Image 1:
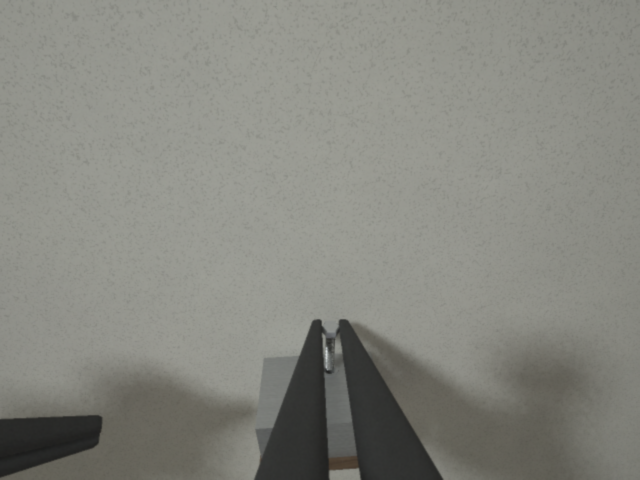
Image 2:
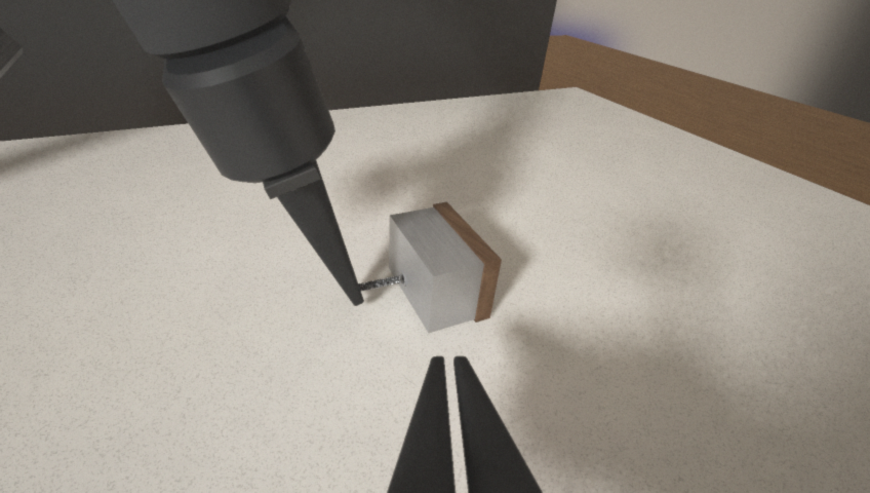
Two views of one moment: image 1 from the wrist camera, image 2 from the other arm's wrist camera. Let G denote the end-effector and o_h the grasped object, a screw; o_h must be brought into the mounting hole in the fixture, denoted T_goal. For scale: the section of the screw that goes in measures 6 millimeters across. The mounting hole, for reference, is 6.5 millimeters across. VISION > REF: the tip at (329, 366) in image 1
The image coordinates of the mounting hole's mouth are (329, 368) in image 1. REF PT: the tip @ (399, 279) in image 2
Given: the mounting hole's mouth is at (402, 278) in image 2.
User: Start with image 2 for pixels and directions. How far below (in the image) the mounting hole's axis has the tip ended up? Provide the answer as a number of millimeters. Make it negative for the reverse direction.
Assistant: -0.1

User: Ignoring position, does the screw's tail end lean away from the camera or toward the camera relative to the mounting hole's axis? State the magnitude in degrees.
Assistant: 0 deg

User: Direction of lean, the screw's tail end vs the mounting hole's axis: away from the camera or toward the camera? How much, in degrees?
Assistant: 0 deg

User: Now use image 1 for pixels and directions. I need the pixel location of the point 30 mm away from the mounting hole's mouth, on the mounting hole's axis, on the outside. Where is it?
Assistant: (329, 335)

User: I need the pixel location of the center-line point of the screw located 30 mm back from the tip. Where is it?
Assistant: (330, 333)

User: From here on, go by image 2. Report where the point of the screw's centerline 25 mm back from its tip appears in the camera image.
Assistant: (364, 286)

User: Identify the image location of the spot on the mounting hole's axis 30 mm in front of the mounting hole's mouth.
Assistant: (361, 288)

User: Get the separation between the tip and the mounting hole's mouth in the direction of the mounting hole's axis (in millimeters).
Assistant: 2.4 mm

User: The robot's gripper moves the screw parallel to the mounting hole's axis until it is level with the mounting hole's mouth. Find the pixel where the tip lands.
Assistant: (402, 278)

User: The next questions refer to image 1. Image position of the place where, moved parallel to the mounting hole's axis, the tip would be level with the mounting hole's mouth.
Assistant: (329, 368)
